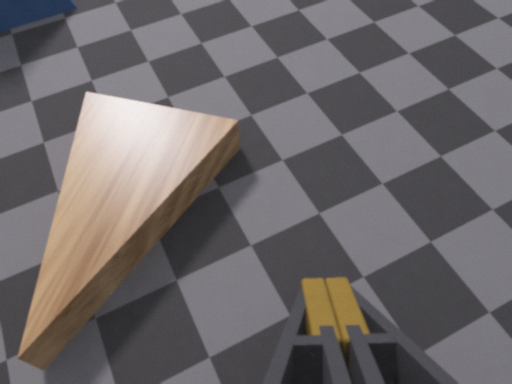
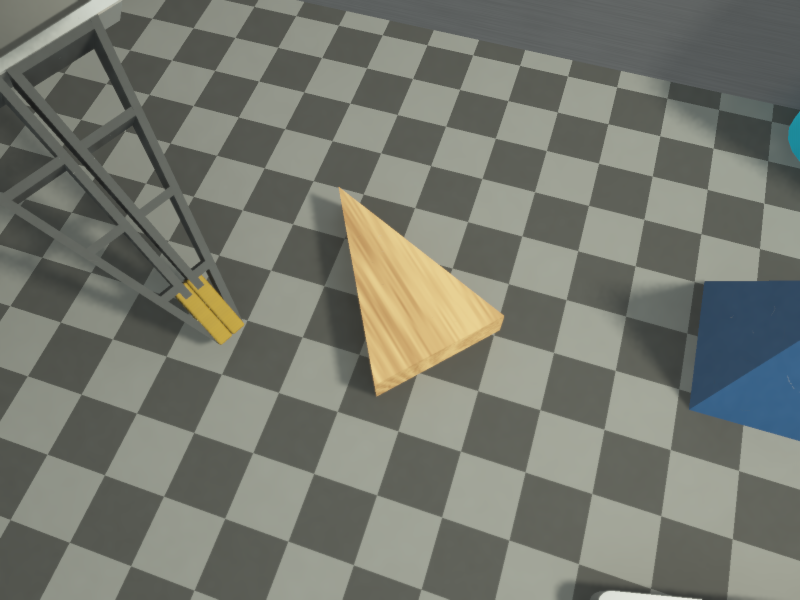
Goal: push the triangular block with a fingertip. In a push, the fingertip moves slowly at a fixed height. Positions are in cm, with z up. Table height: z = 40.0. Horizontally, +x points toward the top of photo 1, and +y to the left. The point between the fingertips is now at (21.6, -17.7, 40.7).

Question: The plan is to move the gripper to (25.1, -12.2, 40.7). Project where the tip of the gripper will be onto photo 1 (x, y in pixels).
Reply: (142, 190)

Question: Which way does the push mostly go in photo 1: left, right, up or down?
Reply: left

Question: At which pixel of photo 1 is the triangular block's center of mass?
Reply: (129, 183)

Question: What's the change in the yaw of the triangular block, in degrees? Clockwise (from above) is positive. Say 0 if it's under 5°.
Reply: 0

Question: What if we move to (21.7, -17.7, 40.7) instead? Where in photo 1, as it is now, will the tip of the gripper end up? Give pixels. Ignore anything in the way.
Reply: (323, 289)
